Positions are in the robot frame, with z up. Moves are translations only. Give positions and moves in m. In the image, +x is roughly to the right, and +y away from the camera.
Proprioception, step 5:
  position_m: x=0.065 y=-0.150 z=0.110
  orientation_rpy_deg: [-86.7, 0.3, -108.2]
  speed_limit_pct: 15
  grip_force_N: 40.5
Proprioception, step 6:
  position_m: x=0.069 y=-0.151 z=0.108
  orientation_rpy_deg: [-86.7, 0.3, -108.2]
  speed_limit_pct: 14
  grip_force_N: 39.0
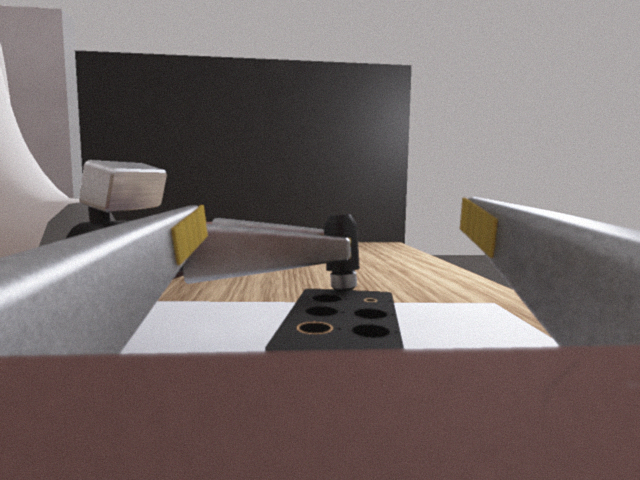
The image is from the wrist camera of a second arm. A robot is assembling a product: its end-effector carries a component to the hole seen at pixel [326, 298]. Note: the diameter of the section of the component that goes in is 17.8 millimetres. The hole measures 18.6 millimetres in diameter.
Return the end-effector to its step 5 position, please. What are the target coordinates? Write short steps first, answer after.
Now at x=0.069 y=-0.151 z=0.108
Move by x=-0.004 y=0.001 z=0.002
x: 0.069 - 0.004 = 0.065
y: -0.151 + 0.001 = -0.150
z: 0.108 + 0.002 = 0.110
So: x=0.065 y=-0.150 z=0.110
